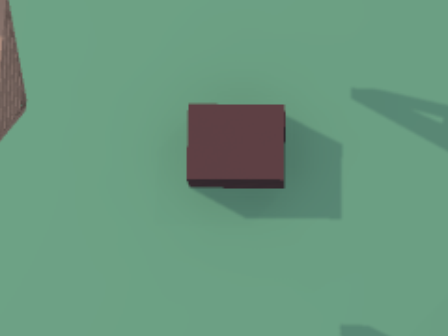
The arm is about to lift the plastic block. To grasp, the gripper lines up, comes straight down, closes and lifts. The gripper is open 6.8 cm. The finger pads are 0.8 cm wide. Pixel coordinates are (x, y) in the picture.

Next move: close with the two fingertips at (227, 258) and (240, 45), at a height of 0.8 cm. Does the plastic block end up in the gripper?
Yes
